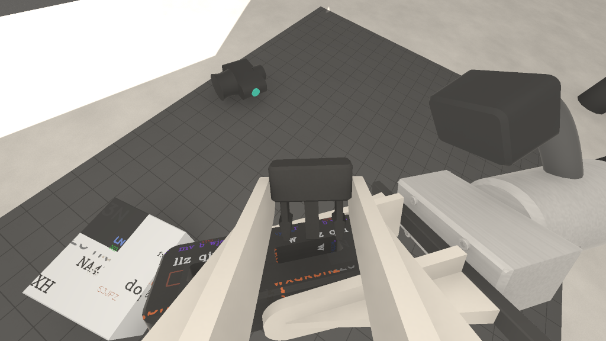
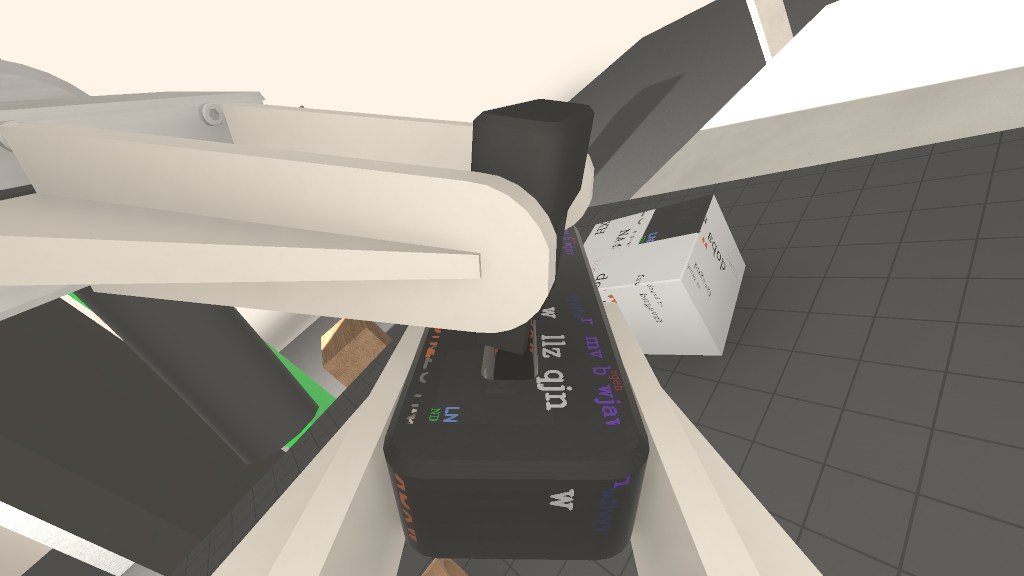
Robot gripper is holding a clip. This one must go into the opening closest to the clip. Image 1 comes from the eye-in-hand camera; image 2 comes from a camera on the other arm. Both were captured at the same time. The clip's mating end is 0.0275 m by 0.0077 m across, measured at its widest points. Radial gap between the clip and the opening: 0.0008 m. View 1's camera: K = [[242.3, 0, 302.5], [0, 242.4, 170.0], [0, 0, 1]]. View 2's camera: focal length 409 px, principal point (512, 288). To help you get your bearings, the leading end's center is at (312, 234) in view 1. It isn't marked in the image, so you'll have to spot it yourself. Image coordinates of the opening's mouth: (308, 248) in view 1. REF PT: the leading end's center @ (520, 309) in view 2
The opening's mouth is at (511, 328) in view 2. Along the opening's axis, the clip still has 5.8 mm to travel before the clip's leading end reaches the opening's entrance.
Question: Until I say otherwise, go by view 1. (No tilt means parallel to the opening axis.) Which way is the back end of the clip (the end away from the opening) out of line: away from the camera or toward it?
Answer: Away from the camera
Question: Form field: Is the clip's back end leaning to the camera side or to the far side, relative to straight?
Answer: The back end leans 6.5° to the far side.
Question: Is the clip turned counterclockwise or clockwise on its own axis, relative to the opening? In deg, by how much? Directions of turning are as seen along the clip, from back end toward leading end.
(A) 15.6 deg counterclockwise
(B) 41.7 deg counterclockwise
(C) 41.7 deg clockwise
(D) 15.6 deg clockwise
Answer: D
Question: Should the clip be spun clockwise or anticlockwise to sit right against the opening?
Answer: anticlockwise
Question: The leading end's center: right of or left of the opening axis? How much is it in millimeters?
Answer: right, 2.1 mm
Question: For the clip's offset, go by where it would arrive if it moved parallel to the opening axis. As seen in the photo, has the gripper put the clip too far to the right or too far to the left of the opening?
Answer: It has put it too far to the right.
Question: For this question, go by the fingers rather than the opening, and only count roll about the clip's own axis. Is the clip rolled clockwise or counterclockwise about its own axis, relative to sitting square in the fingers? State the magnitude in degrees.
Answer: clockwise, 0.1 deg
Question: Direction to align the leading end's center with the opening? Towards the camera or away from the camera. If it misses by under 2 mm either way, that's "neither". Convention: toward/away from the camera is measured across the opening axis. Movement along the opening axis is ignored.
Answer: towards
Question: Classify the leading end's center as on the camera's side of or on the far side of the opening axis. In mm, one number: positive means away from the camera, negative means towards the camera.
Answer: 2.4
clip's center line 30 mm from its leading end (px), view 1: (310, 169)
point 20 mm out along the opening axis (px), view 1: (307, 211)
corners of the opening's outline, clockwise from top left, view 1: (273, 247), (336, 235), (343, 249), (276, 264)
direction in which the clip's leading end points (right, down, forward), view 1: [0.05, 0.93, 0.35]
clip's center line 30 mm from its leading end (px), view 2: (543, 129)
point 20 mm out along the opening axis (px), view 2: (509, 227)
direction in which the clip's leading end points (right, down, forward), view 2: [-0.10, 0.87, 0.49]
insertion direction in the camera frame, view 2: [0.02, 0.88, 0.48]
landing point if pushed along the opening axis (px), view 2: (521, 336)
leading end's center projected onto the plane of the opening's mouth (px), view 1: (313, 244)
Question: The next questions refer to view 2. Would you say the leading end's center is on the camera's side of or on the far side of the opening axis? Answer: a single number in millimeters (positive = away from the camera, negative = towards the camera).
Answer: -2.7
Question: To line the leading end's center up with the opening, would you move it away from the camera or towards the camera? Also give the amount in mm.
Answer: away, 2.7 mm
